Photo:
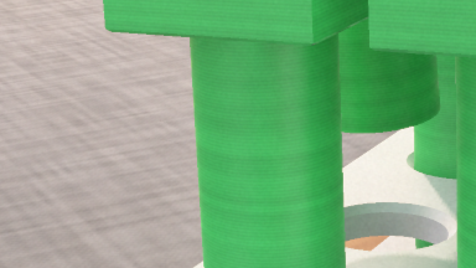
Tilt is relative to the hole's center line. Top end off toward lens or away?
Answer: toward

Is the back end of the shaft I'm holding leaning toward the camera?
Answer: Yes.

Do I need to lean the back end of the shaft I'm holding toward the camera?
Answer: No.

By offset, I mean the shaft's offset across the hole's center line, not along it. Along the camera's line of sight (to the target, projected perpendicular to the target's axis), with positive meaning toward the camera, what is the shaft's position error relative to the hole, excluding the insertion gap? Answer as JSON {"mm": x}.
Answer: {"mm": -1}

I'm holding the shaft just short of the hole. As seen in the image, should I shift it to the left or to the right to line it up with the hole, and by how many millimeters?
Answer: To the right, 1 mm

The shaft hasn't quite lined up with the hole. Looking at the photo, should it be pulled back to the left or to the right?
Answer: It should be pulled back to the right.

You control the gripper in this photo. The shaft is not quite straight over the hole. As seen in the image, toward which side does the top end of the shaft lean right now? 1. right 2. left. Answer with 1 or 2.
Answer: 2

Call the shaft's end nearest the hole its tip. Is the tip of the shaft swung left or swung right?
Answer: It's swung right.

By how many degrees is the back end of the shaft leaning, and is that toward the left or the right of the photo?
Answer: 4°, toward the left.
